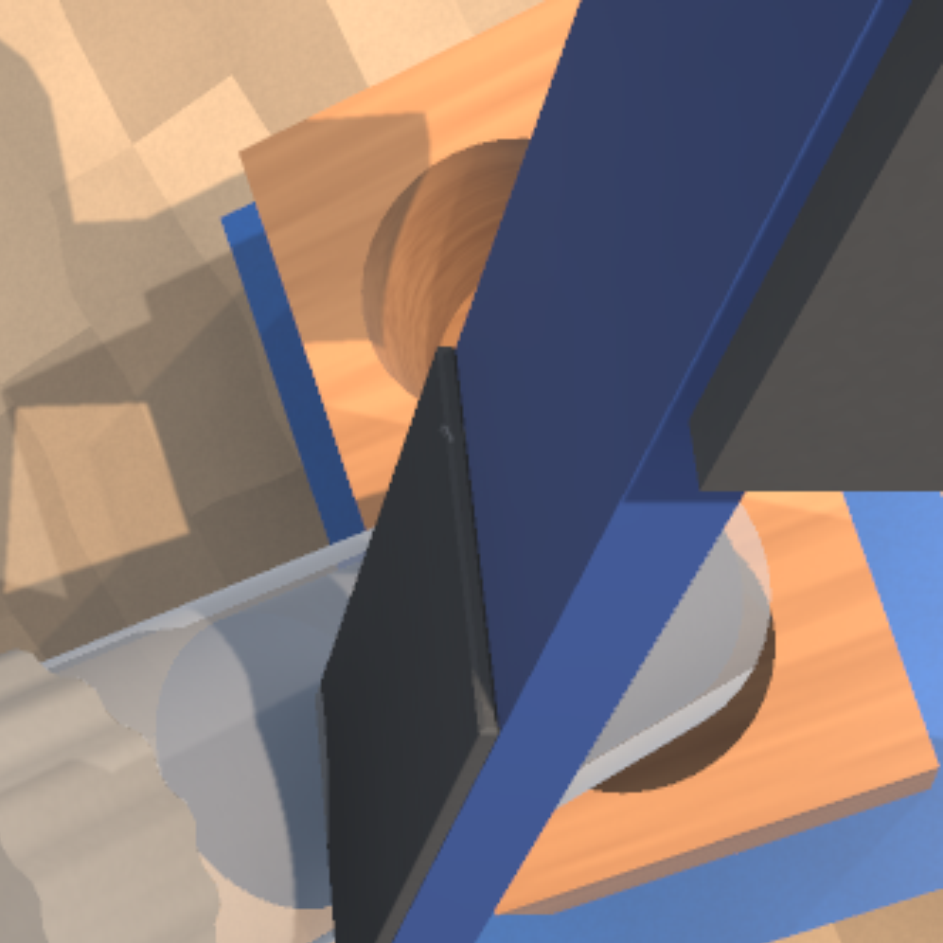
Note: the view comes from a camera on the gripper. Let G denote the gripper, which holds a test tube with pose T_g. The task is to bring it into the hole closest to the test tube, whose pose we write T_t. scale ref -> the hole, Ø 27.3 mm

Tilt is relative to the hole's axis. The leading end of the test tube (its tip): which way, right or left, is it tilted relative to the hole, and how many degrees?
Right, 22.6°

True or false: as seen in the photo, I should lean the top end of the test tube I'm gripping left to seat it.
False

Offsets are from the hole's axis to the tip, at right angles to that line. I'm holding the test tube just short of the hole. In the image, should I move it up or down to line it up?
down

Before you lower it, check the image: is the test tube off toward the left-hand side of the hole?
No

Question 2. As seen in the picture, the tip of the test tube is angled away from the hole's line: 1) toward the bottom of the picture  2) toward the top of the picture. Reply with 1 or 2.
2
